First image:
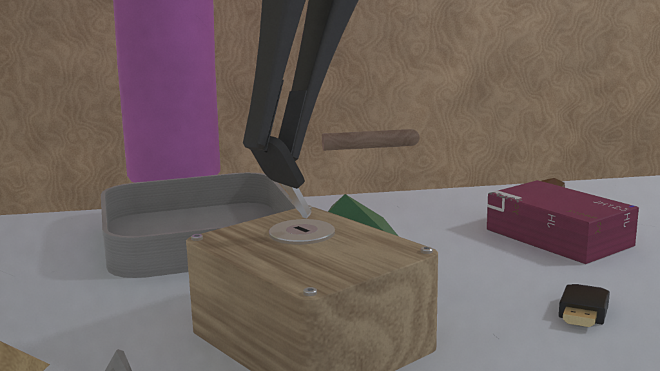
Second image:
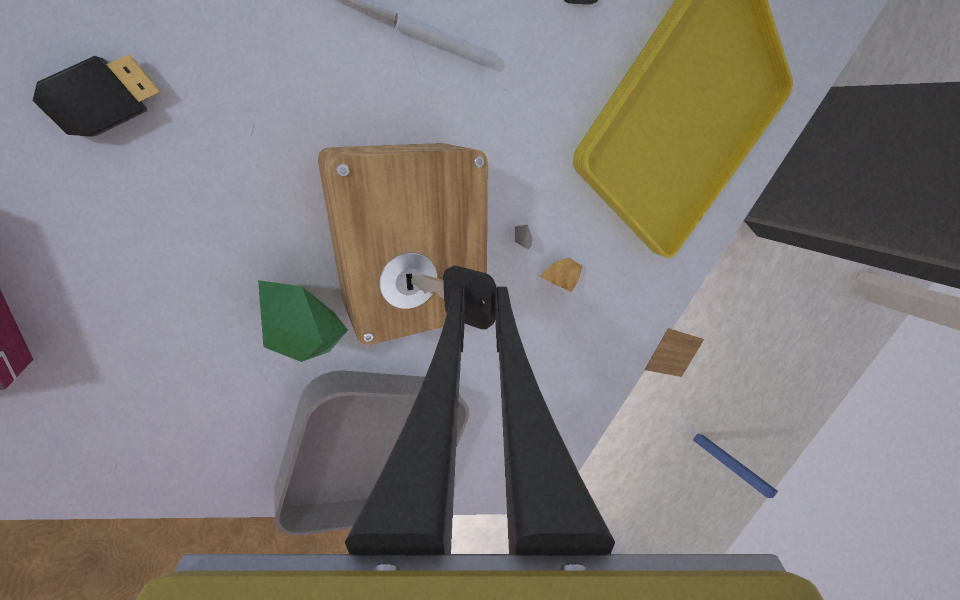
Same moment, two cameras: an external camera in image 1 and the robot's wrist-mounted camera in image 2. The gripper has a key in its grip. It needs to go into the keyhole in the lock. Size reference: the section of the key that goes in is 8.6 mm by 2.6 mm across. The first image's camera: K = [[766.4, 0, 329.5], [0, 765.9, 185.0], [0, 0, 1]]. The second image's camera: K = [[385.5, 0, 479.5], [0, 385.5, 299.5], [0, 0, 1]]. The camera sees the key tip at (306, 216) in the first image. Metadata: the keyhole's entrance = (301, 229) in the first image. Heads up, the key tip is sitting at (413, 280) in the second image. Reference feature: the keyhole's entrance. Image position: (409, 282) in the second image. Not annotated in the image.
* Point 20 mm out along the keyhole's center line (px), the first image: (300, 187)
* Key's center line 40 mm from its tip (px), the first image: (268, 148)
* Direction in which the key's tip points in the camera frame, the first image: [0.39, 0.74, 0.54]
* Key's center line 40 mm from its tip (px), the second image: (481, 301)
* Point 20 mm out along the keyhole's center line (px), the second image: (422, 297)
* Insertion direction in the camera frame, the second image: [-0.44, -0.40, 0.80]
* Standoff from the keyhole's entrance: 7.3 mm
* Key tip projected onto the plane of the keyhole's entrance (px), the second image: (408, 275)
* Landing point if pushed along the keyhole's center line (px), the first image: (306, 231)
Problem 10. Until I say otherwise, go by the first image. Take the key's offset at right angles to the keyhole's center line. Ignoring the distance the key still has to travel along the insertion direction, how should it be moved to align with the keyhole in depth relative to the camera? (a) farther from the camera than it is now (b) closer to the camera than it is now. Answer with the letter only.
a
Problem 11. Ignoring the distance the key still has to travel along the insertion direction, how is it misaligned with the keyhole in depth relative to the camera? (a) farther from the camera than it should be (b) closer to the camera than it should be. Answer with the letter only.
b
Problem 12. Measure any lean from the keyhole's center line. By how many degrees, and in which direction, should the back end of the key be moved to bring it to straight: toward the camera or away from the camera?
19°, away from the camera
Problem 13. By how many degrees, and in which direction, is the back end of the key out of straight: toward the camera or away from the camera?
19°, toward the camera
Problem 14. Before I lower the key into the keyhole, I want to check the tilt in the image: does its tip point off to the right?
Yes
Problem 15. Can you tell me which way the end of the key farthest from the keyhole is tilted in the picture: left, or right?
Left
